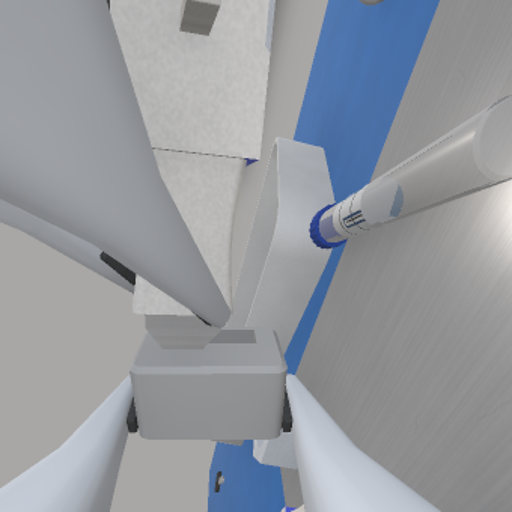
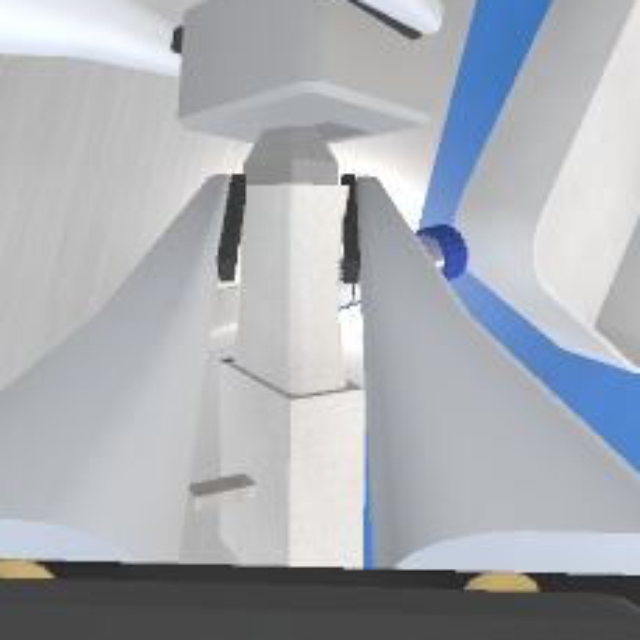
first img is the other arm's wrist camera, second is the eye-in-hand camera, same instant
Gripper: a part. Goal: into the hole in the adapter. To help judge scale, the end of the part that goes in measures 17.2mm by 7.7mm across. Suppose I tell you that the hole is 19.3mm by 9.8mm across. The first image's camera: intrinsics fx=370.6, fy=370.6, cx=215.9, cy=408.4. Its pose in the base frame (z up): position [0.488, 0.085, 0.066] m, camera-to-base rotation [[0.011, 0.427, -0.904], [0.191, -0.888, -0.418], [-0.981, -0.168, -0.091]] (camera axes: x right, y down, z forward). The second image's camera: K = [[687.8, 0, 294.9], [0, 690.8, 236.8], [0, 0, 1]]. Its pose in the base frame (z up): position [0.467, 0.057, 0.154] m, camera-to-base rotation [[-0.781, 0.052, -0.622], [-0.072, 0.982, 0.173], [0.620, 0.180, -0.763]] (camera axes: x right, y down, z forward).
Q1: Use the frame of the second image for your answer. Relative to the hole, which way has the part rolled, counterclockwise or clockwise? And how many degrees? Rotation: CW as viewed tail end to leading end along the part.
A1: counterclockwise, 12°
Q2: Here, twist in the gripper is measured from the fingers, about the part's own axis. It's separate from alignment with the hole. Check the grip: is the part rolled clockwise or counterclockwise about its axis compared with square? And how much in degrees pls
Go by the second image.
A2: clockwise, 30°
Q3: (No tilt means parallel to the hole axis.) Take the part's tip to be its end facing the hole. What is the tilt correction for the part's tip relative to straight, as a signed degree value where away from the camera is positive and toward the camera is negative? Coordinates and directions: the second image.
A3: +8°
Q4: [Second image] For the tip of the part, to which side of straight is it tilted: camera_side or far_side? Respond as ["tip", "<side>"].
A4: ["tip", "camera_side"]
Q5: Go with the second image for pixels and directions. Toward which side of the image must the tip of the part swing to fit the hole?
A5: Right
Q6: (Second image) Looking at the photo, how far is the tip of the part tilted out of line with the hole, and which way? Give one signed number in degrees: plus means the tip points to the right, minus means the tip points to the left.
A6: -2°
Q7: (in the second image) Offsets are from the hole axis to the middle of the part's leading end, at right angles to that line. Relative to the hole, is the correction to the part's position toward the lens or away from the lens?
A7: Away from the lens
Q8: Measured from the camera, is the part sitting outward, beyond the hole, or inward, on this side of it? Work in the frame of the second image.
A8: Inward
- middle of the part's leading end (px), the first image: [181, 346]
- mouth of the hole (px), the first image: [220, 336]
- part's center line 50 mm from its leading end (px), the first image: [188, 82]
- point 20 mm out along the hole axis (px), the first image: [219, 259]
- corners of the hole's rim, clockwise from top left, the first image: [186, 330], [254, 329], [256, 343], [183, 343]
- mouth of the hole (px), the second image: [312, 135]
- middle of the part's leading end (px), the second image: [288, 128]
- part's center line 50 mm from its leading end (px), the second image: [286, 442]
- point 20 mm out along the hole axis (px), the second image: [307, 246]
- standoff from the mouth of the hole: 2.7 mm
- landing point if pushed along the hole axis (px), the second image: [289, 112]
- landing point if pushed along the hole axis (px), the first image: [182, 356]
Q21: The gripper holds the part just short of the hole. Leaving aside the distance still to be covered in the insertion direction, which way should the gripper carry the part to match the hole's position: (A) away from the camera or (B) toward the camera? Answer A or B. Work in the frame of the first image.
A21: A
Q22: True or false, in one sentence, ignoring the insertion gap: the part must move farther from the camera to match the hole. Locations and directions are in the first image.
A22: True, it must move farther from the camera.
